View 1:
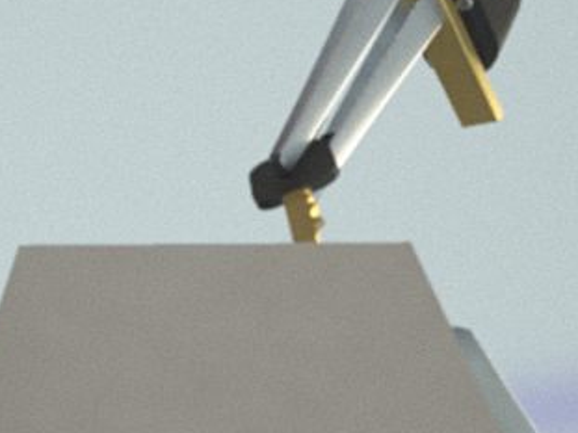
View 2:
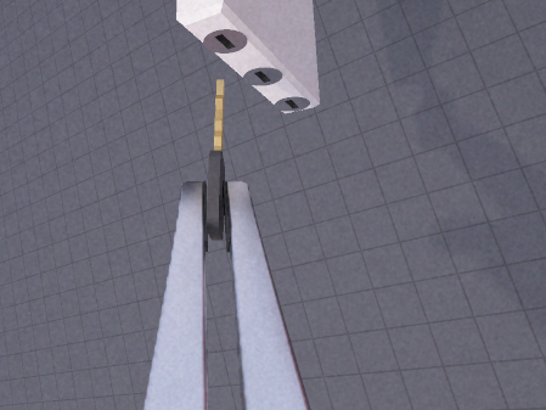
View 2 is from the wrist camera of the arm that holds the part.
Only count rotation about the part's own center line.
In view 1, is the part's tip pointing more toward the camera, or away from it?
toward
